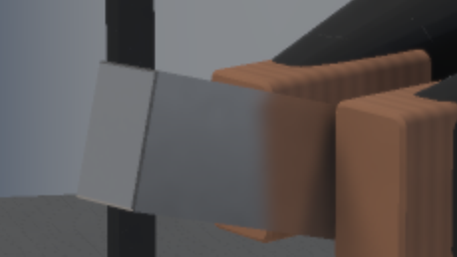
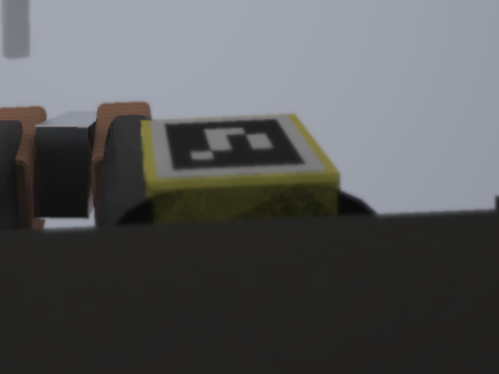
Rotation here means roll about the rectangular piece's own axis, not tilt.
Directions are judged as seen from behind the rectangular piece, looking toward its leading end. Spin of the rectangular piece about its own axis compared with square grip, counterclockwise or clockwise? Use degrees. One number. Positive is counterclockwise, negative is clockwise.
-3
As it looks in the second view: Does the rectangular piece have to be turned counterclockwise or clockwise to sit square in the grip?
Counterclockwise
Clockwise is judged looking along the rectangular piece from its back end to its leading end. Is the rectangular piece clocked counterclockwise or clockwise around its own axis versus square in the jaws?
Clockwise
